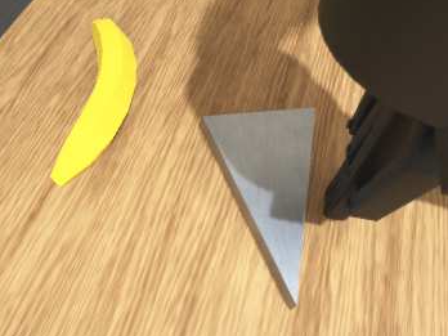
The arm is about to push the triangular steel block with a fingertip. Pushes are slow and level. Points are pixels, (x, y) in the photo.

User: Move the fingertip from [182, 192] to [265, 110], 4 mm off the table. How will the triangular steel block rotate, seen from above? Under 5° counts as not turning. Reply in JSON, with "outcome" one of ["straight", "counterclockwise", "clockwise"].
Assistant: {"outcome": "clockwise"}
